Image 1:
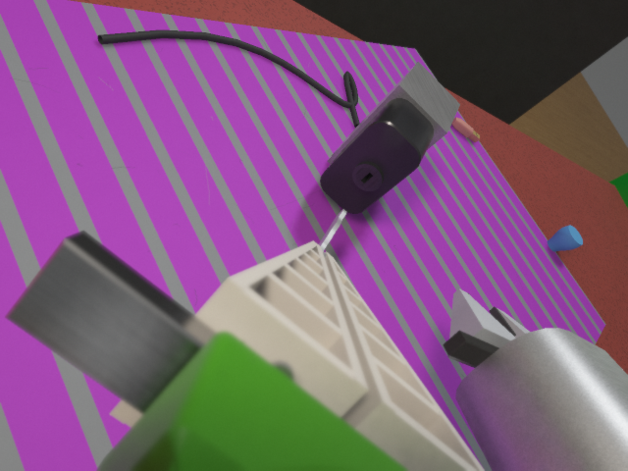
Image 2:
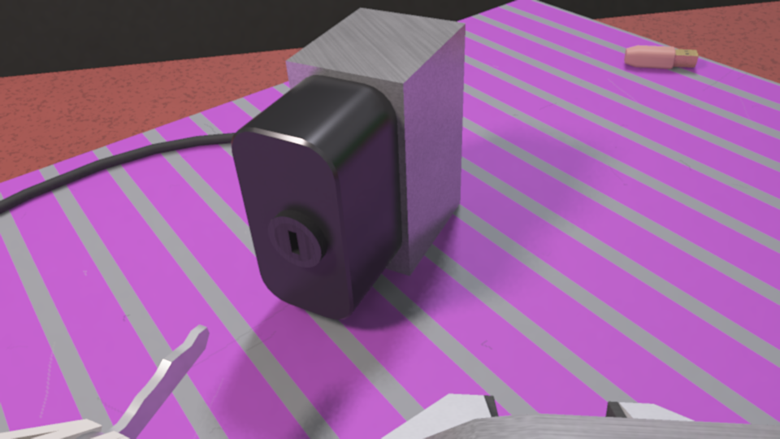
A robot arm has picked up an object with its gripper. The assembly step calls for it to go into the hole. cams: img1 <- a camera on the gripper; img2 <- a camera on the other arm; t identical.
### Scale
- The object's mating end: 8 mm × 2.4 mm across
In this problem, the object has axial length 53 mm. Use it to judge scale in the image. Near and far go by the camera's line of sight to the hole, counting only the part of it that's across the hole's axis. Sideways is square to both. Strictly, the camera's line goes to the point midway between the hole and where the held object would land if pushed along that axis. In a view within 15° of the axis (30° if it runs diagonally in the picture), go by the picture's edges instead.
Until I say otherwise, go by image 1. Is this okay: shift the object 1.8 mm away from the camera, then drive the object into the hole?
No. Tilt the object's tail end 5.2 degrees toward the camera, pivoting on its tip. Then make that move, and push it straight in.
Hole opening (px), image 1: [367, 178]
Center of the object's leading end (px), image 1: [343, 211]
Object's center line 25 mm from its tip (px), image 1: [324, 242]
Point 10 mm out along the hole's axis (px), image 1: [361, 186]
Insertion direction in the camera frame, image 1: [0.42, -0.59, 0.69]
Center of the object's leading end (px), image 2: [204, 328]
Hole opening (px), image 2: [294, 242]
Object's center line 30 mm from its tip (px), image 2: [125, 428]
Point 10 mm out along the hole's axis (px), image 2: [274, 263]
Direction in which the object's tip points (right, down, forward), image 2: [0.41, -0.64, 0.65]
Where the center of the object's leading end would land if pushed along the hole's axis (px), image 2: [291, 237]
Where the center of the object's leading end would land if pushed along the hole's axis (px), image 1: [367, 175]
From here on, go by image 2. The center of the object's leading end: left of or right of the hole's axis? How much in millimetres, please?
Left, 1.6 mm
